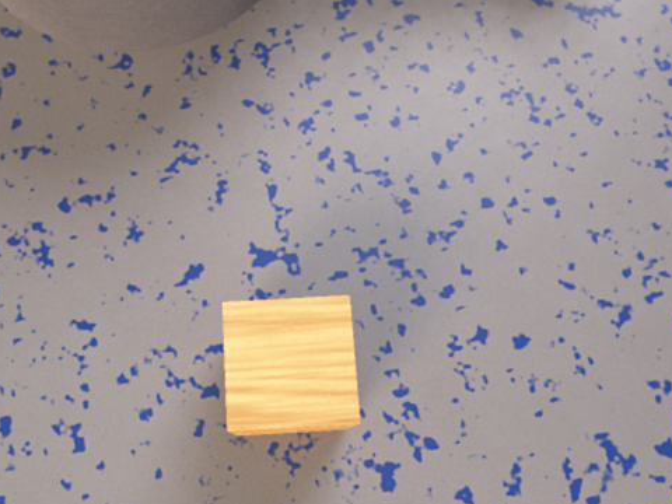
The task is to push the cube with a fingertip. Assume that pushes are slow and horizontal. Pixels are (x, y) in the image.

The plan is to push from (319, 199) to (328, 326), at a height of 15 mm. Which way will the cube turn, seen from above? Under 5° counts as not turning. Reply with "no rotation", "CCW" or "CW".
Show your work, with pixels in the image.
In the image, it goes mostly down.
The center of mass is at (289, 370).
The push's line passes right of the center of mass.
Pushing down, right of the center of mass, turns it clockwise.
Answer: CW
